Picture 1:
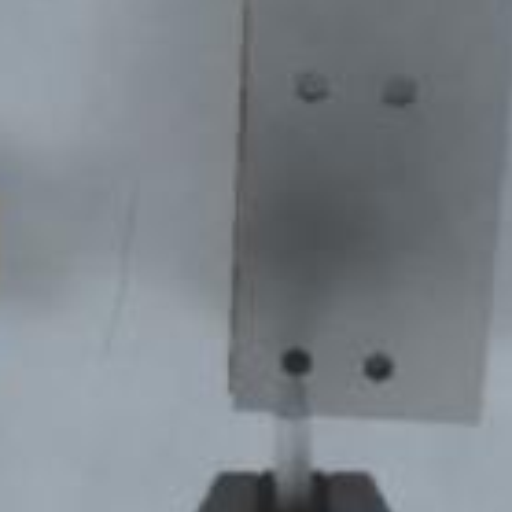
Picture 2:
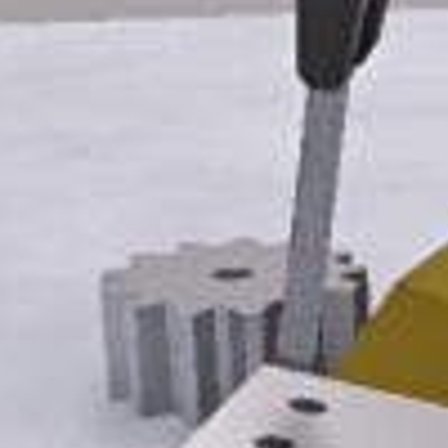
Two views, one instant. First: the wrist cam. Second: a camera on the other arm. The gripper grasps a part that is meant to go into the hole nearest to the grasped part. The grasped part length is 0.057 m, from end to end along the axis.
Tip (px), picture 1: [293, 390]
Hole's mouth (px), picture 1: [296, 362]
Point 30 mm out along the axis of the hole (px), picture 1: [289, 434]
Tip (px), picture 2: [296, 354]
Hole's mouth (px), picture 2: [307, 406]
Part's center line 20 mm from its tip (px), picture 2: [314, 205]
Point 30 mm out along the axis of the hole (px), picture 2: [337, 180]
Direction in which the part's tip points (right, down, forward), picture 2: [-0.11, 0.87, 0.49]
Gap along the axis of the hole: 6.5 mm
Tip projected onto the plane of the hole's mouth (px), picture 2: [290, 401]
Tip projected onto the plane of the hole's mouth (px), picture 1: [294, 375]

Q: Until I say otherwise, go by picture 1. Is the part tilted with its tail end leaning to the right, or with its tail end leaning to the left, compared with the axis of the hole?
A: Right

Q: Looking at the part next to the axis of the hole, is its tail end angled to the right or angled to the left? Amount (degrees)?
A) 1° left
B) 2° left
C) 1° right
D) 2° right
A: D

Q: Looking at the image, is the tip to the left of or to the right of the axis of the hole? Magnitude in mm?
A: 0.1 mm left

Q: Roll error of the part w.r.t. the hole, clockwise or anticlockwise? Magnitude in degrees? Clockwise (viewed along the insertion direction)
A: Unclear from this view: somewhere between 19° clockwise and 10° anticlockwise. A closer look or another angle would help.
